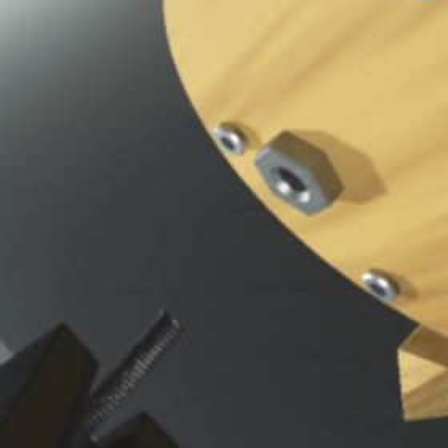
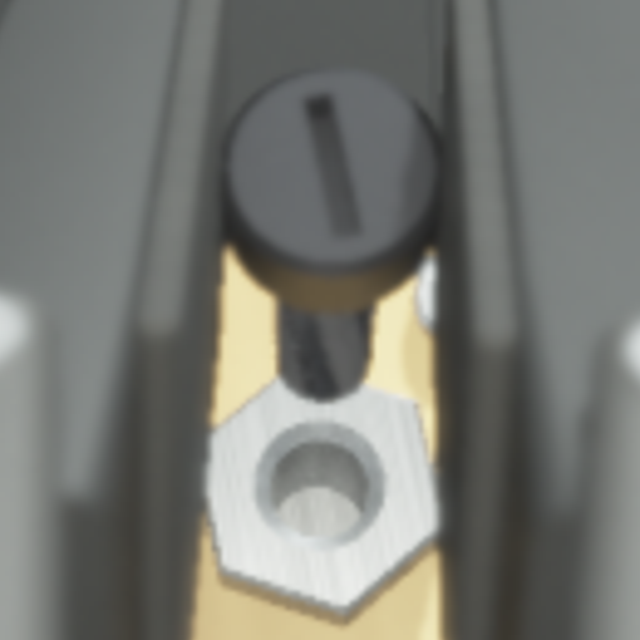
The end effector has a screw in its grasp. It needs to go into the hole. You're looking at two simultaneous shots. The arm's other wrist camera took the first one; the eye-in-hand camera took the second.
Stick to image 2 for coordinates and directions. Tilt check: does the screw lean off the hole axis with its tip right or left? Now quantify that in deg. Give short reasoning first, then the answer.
Tip at [323, 358]
20 mm back along its center line: [330, 206]
If it were straight, that would be at [327, 232]
The difference has a component of 3.1 px right
At about 23.41 px/mm, that's 3.1 / 23.41 = 0.1 mm
Its rear end leans asin(0.1 / 20) = 0° that way
So: 0°
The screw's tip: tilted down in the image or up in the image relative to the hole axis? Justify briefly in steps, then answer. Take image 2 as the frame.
Tip at [323, 358]
20 mm back along its center line: [330, 206]
If it were straight, that would be at [327, 232]
The difference has a component of 26.0 px up in the image
At about 22.21 px/mm, that's 26.0 / 22.21 = 1.2 mm
Its rear end leans asin(1.2 / 20) = 3° that way, so its tip points down in the image
So: Down
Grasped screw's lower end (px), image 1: [173, 321]
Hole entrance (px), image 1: [289, 183]
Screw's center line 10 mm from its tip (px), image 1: [126, 373]
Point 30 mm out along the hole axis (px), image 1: [171, 321]
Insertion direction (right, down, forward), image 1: [0.62, -0.62, 0.49]
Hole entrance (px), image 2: [319, 485]
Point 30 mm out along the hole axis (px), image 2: [323, 348]
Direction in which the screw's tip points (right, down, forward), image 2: [-0.01, 0.36, 0.93]
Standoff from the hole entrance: 29.9 mm
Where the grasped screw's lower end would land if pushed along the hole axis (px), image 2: [319, 492]
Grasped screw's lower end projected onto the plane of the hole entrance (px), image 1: [290, 183]
